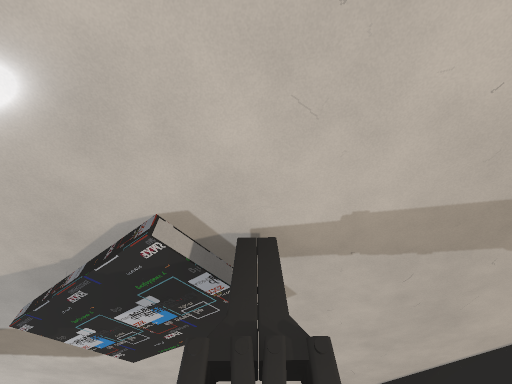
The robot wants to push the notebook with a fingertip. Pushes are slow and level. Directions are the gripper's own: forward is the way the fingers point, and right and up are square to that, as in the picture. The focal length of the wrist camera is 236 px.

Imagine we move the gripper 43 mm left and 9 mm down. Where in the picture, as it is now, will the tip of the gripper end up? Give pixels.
(176, 264)

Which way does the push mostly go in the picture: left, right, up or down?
left

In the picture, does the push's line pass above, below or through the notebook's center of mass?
Above it

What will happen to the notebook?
It slides, and turns counterclockwise by about 10° (seen from above).
